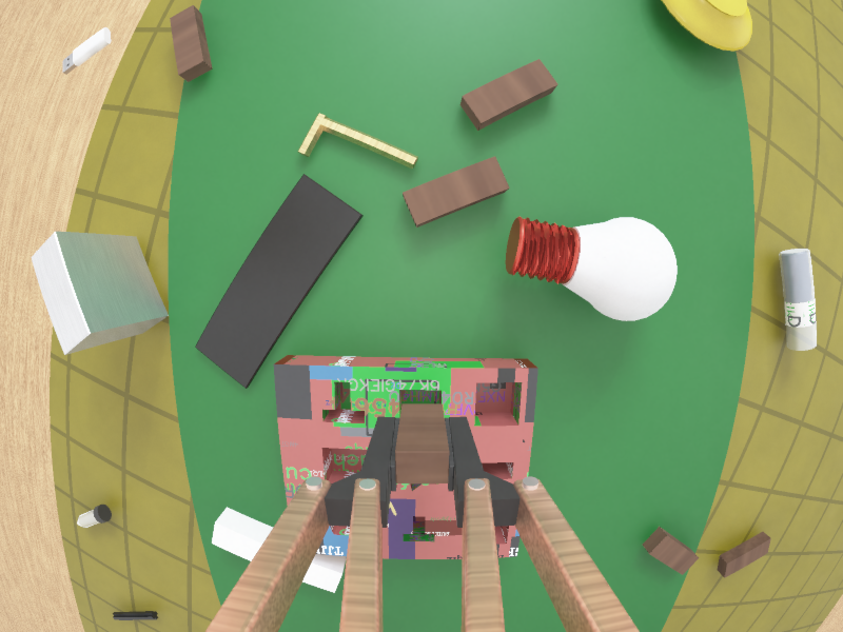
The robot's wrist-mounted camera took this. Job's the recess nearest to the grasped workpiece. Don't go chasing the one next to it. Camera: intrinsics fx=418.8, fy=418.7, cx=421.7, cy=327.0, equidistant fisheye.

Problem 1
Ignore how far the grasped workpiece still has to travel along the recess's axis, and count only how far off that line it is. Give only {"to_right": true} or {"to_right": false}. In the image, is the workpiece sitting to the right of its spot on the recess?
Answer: {"to_right": true}

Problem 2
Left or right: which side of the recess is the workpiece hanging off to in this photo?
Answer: right
